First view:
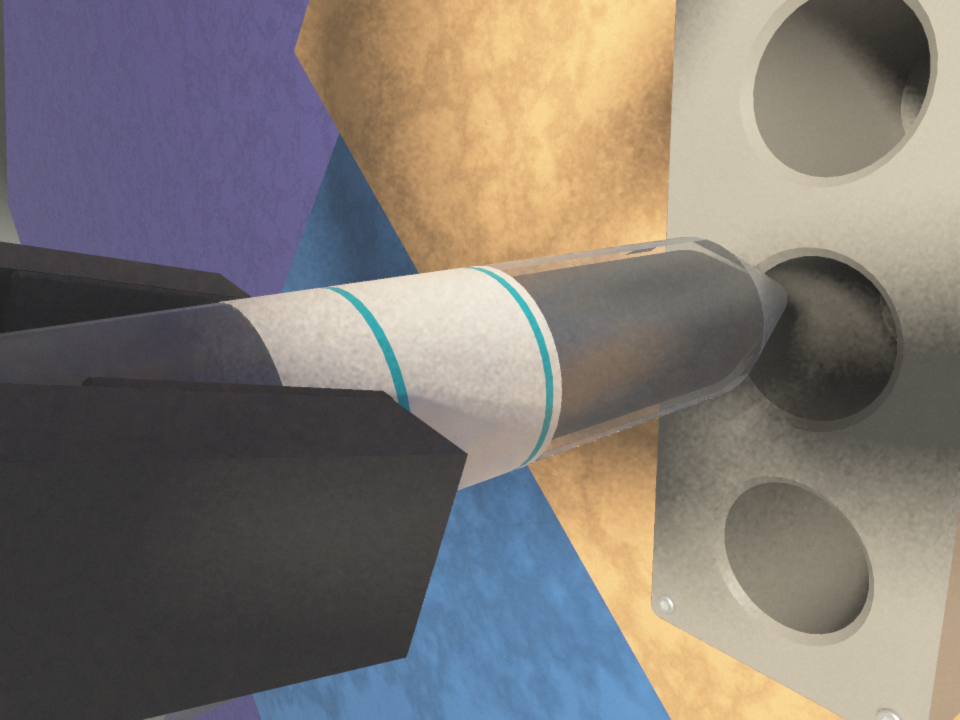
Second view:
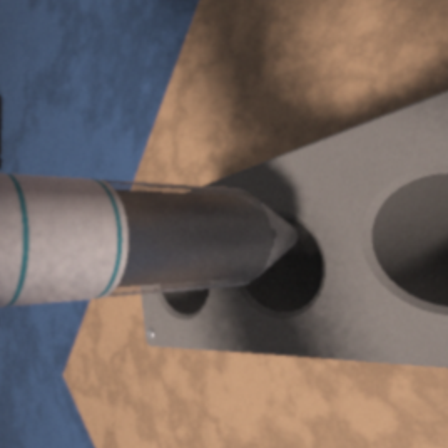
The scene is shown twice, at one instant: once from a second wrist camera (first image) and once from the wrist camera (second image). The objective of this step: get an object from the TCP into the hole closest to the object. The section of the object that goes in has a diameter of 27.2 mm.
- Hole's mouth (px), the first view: x=805, y=341
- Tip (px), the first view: x=770, y=298
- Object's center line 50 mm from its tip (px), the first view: x=583, y=345
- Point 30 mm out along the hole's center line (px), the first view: x=705, y=370
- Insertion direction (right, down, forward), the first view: [0.78, -0.17, 0.60]
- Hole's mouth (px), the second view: x=273, y=263
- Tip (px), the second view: x=287, y=235
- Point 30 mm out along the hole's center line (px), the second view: x=202, y=266
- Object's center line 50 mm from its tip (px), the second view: x=156, y=237
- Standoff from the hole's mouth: 0.2 mm
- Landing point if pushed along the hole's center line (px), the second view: x=287, y=235
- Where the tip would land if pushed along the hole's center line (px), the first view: x=770, y=298
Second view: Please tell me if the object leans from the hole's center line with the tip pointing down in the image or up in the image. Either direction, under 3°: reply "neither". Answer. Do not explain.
neither
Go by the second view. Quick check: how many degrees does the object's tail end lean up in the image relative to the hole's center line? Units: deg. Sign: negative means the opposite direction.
-1
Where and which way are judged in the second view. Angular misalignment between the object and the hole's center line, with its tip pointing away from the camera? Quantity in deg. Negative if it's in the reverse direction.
-1
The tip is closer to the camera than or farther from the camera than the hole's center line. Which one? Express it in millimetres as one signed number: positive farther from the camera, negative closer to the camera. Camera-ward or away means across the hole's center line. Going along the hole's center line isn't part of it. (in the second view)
-5.7
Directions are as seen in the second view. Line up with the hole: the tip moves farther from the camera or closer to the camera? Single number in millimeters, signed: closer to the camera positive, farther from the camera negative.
-5.7
